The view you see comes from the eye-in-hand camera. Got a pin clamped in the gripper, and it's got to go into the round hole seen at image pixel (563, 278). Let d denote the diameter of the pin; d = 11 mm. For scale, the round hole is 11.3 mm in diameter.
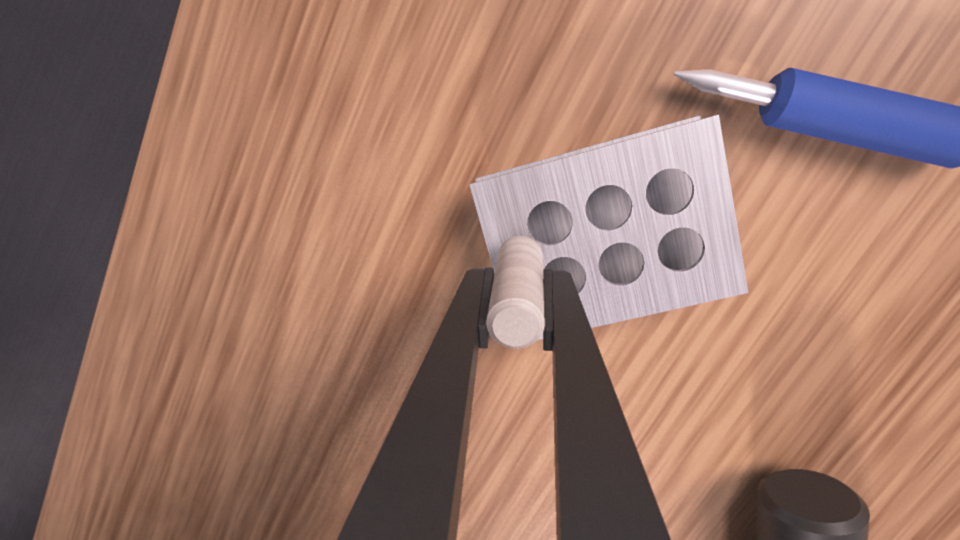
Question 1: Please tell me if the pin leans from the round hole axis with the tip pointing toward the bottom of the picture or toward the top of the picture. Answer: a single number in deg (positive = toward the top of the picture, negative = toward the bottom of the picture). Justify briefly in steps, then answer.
Tip at x=520, y=254
30 mm back along its center line: x=516, y=311
If it were straight, that would be at x=516, y=291
The difference has a component of 21.2 px toward the bottom of the picture
At about 4.79 px/mm, that's 21.2 / 4.79 = 4.4 mm
Its back end leans asin(4.4 / 30) = 8° that way, so its tip points toward the top of the picture
=> 8

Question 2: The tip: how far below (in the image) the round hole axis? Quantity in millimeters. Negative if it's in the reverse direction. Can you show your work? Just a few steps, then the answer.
Tip at x=520, y=254, round hole at x=563, y=278
Gap along the axis ≈ 2.4 mm
Pushed straight in, it lands at x=520, y=252
Its miss has a component of 24.6 px toward the top of the picture
Scale that way ≈ 3.79 px/mm
Offset = 24.6 / 3.79 = 6.5 mm
=> -6.5
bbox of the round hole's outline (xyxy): [541, 257, 585, 298]
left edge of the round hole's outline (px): x=541, y=277
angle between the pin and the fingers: 14°
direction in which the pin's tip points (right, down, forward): [0.10, -0.41, 0.91]
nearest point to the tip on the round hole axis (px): x=564, y=280
